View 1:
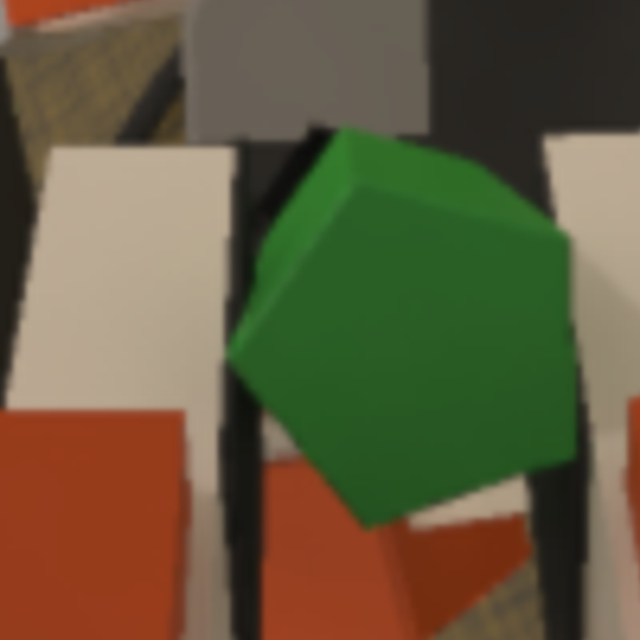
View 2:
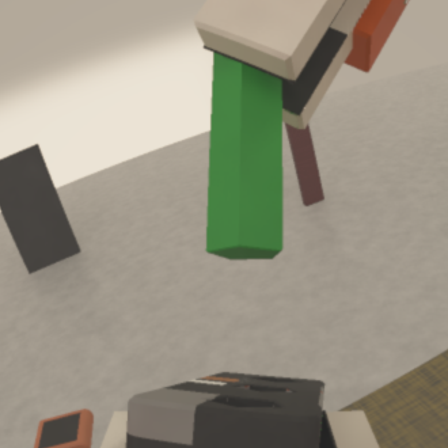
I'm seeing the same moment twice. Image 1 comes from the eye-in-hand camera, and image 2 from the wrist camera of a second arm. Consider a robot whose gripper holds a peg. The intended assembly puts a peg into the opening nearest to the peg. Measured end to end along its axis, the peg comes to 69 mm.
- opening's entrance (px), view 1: (348, 217)
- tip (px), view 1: (383, 233)
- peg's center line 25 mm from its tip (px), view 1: (392, 263)
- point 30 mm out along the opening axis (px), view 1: (349, 272)
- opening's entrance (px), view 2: (245, 401)
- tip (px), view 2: (245, 254)
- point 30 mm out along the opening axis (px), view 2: (257, 253)
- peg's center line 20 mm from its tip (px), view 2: (247, 164)
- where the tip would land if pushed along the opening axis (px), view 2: (234, 398)
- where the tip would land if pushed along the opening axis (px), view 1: (377, 184)
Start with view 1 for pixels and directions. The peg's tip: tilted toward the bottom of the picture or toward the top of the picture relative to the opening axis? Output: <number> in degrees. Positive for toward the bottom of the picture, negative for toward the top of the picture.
4
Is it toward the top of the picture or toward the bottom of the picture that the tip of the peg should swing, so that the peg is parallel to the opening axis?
up
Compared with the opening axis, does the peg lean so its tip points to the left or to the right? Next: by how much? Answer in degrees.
0°
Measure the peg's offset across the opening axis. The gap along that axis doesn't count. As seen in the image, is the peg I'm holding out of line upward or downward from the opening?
upward
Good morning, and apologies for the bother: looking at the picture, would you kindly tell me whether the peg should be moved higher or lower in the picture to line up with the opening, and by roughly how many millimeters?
Lower, by 2.9 mm
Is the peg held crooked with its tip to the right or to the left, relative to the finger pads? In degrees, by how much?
0°
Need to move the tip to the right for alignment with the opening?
no
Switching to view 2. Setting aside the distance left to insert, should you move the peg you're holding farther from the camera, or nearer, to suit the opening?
Nearer
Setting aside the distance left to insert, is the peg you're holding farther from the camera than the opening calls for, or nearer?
Farther
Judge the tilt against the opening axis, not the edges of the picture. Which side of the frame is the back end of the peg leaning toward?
Left
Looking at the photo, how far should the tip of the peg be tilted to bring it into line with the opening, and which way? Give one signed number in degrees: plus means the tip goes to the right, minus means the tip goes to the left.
-3°
